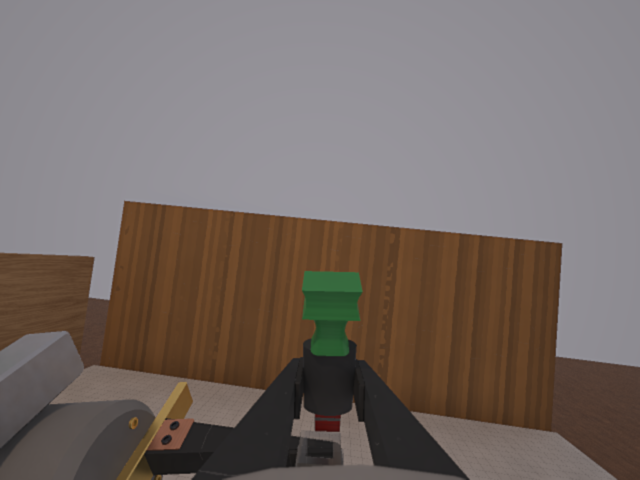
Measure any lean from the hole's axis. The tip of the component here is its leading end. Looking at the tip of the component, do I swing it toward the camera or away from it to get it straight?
Toward
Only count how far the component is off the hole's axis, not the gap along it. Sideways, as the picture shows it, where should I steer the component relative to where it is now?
Further left
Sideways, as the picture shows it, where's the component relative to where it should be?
Too far right
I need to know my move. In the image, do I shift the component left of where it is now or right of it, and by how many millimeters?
Left of it, 2.6 mm
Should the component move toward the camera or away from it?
toward
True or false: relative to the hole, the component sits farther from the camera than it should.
True
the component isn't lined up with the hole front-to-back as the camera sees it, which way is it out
back, away from the camera
